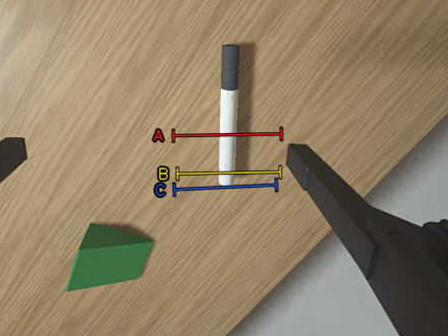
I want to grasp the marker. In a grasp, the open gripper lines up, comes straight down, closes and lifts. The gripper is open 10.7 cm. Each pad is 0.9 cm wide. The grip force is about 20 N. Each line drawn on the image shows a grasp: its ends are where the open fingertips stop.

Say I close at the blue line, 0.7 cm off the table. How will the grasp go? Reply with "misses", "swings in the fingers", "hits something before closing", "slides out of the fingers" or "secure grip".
misses
